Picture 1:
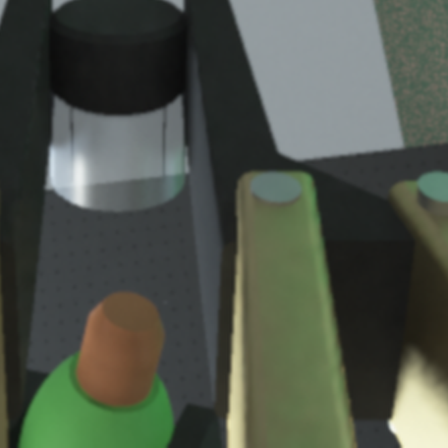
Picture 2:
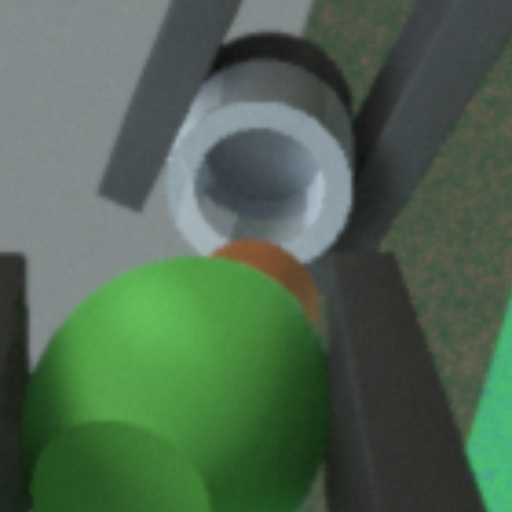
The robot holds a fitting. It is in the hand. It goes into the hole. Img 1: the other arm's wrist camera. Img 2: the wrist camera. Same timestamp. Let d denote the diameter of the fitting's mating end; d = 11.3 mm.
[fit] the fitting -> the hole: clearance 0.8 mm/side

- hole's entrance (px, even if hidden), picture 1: (118, 176)
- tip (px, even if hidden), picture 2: (264, 285)
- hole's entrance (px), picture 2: (258, 188)
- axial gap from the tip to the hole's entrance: 21.3 mm
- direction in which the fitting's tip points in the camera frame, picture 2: [0.30, -0.34, 0.89]
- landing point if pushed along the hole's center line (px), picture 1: (131, 176)
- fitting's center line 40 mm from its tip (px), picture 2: (120, 505)
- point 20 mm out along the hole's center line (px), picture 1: (118, 303)
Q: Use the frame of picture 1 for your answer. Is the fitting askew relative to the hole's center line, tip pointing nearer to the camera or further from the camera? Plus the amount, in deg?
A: nearer, 4 degrees
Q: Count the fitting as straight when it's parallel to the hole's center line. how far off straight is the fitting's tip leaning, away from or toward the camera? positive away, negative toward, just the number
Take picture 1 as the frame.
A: -4°
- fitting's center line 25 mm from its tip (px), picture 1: (97, 445)
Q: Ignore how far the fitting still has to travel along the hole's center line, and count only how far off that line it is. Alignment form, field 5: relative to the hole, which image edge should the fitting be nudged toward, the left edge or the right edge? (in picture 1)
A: Left edge
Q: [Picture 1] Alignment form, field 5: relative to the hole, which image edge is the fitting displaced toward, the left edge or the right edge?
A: Right edge
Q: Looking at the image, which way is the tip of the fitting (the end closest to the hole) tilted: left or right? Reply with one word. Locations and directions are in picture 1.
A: right
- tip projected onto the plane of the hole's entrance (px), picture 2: (275, 195)
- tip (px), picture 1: (130, 311)
